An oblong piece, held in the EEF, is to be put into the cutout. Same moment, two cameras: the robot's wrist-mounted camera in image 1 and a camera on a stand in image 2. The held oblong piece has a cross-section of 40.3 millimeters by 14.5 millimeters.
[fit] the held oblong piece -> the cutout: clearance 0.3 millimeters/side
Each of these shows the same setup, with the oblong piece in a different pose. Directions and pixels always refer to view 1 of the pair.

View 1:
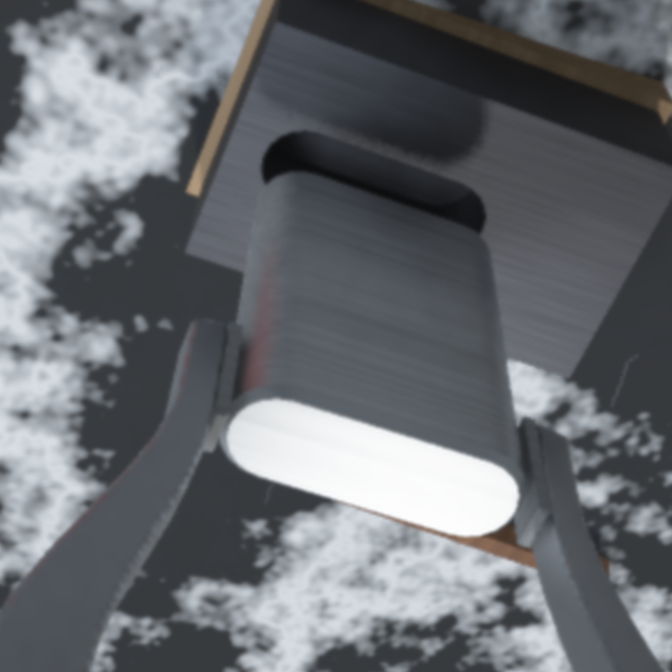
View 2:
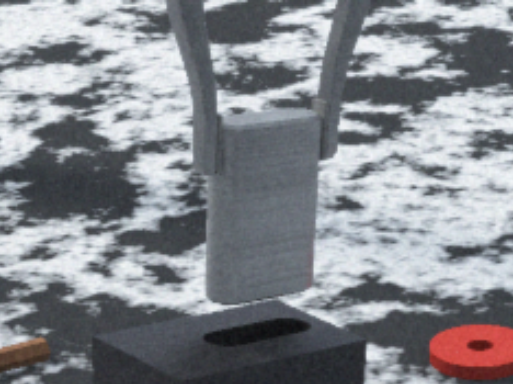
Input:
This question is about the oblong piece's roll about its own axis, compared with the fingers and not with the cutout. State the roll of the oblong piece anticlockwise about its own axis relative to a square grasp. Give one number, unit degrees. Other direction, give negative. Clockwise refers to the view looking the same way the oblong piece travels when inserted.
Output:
0
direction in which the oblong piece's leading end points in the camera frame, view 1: [-0.02, -0.43, 0.90]

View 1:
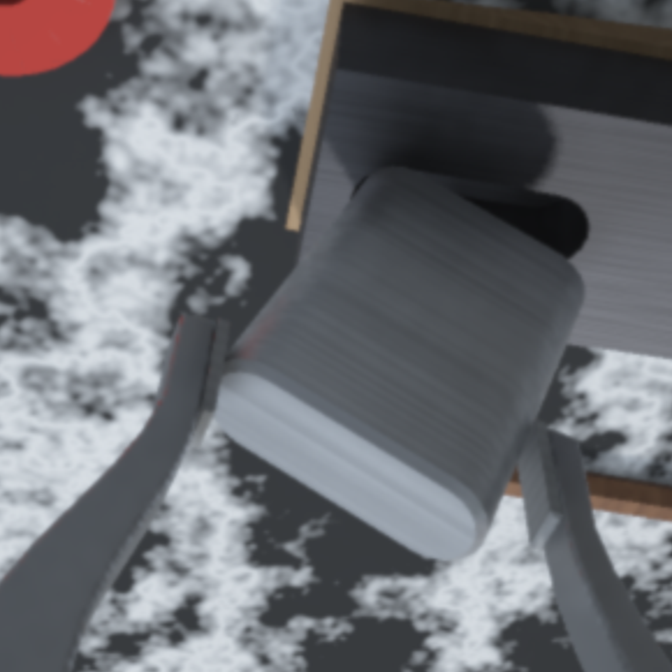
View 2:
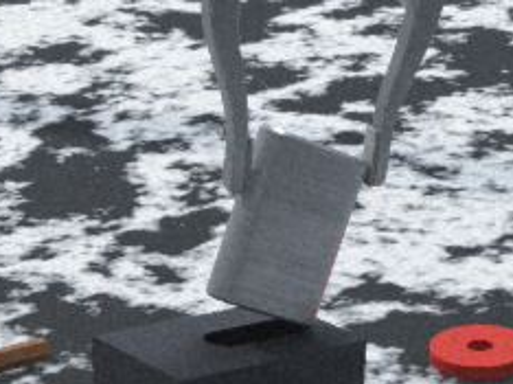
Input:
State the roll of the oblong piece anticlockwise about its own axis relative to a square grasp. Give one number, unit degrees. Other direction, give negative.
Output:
1
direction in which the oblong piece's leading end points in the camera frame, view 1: [0.34, -0.40, 0.85]

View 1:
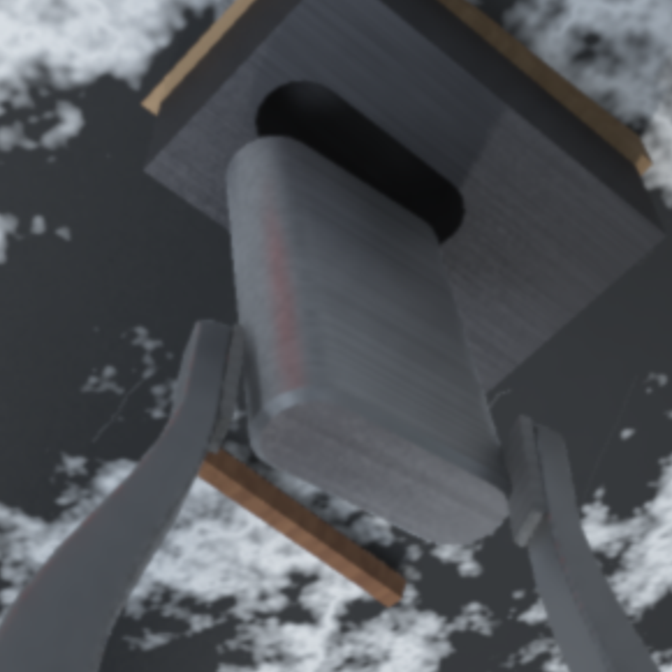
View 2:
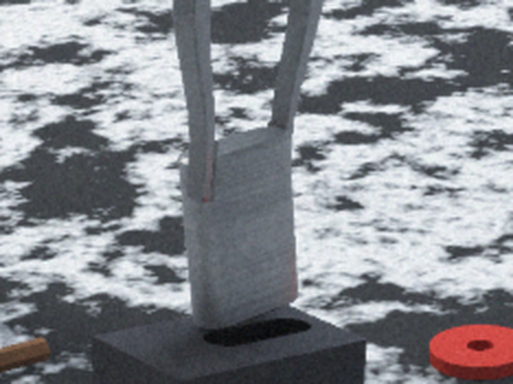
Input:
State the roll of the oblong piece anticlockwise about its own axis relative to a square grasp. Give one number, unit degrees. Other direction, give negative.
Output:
-20
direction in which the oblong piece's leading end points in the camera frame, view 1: [-0.17, -0.52, 0.84]

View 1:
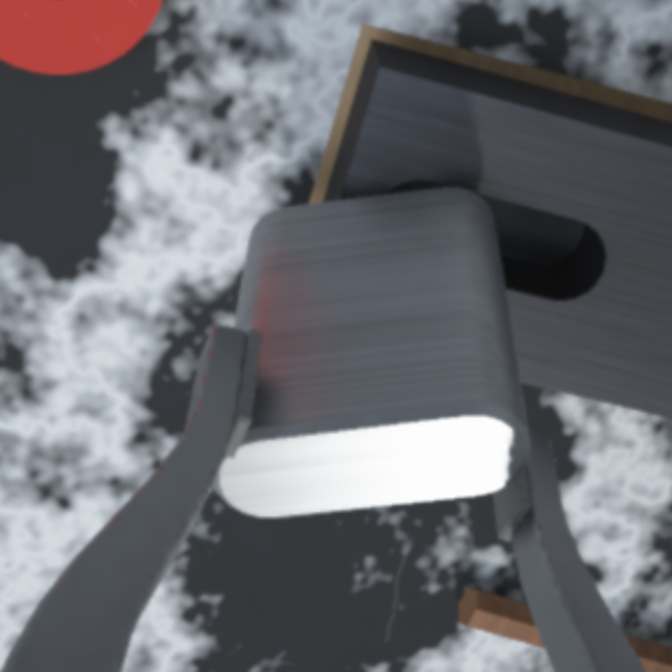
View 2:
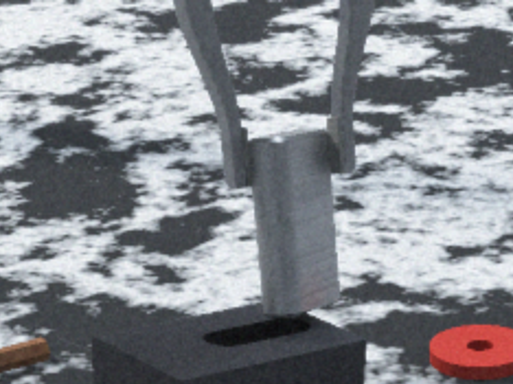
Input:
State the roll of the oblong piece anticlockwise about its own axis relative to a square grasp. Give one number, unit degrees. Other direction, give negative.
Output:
30
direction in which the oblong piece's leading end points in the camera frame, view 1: [-0.02, -0.43, 0.90]

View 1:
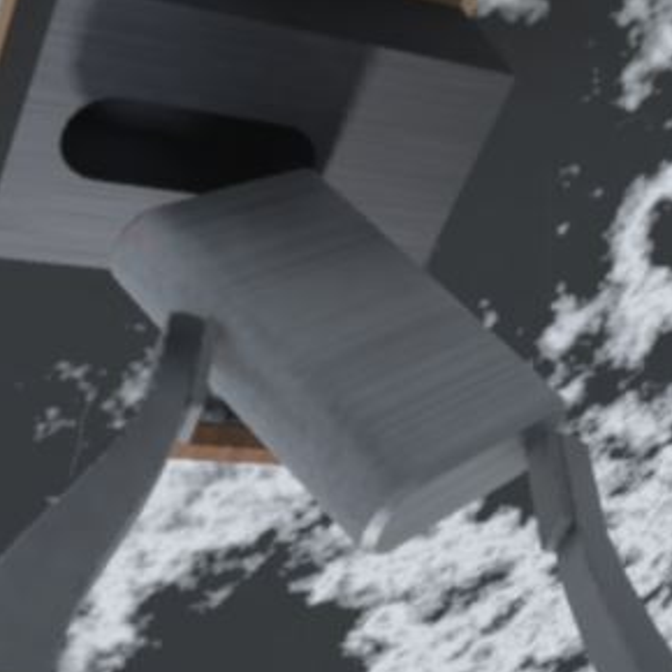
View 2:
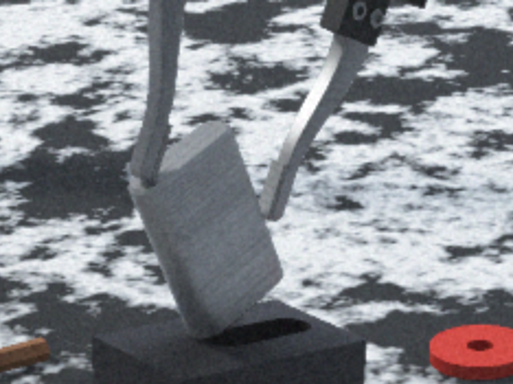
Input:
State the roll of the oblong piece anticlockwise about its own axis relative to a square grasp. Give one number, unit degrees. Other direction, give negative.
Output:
4
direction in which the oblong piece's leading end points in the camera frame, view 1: [-0.67, -0.55, 0.50]

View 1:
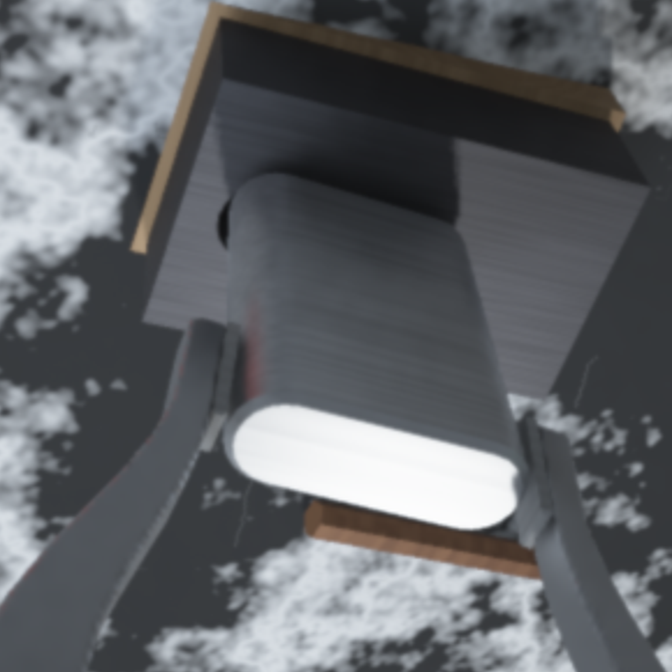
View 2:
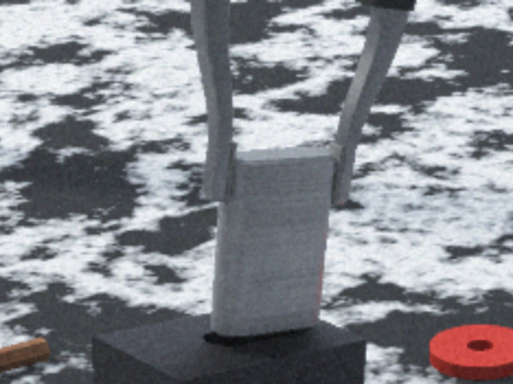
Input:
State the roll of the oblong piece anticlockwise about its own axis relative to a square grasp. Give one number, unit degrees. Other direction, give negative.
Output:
0
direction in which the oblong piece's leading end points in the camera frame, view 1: [-0.11, -0.43, 0.89]
